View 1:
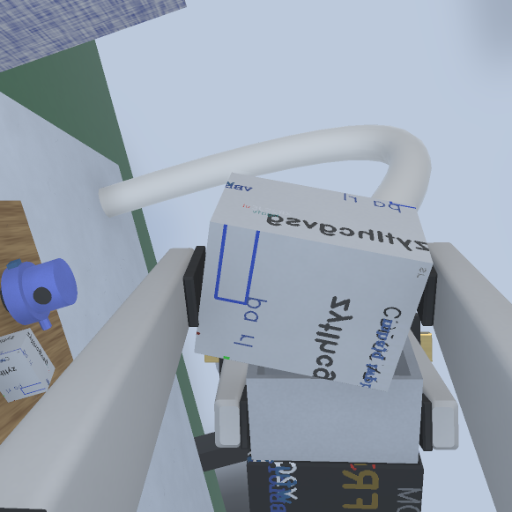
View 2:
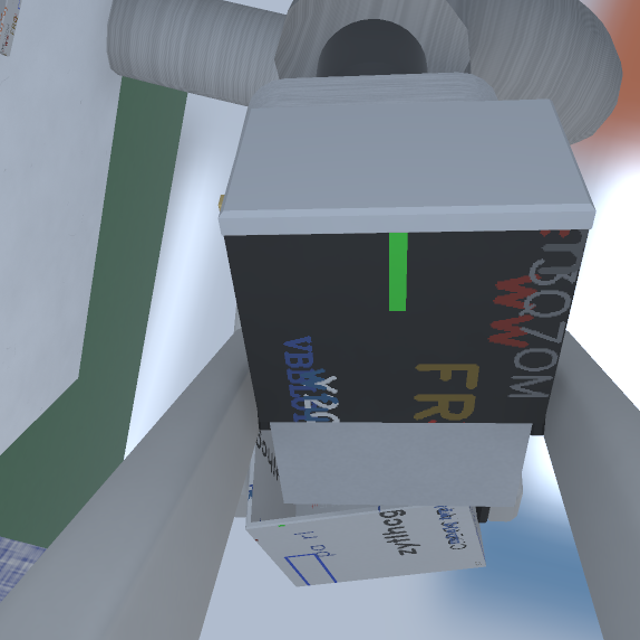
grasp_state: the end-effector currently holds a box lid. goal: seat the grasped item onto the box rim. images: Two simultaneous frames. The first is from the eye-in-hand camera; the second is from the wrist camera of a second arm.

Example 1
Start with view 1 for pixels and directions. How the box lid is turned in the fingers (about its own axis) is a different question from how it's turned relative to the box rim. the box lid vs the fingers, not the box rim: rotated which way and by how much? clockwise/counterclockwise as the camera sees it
clockwise, 3.0°

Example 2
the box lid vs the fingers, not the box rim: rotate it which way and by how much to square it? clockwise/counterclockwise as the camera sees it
counterclockwise, 3.0°

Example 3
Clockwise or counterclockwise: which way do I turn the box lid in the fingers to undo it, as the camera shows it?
counterclockwise

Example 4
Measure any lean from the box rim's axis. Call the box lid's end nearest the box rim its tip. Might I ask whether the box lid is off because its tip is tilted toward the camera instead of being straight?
No

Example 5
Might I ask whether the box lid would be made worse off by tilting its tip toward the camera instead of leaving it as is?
No

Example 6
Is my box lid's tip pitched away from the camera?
Yes.

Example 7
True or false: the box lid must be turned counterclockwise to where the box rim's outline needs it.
True

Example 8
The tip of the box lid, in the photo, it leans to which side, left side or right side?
left

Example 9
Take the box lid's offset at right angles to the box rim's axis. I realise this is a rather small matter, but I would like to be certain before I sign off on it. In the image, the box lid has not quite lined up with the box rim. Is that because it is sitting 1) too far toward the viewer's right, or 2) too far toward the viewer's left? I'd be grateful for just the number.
2

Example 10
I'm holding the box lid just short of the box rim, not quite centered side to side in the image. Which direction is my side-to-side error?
Leftward.

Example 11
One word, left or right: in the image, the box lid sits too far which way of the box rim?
left

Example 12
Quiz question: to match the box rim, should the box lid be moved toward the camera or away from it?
Away from it

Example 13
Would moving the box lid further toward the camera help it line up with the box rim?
No

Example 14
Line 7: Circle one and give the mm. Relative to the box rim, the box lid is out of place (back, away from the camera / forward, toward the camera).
Forward, toward the camera, 4.2 mm
